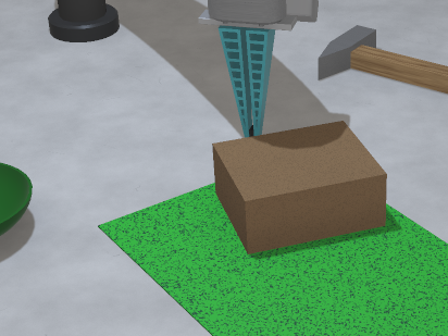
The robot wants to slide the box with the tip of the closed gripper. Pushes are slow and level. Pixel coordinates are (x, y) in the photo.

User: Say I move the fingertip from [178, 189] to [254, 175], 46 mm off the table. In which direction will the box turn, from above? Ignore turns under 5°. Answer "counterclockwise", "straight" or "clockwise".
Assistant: straight

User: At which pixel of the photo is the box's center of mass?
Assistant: [297, 184]
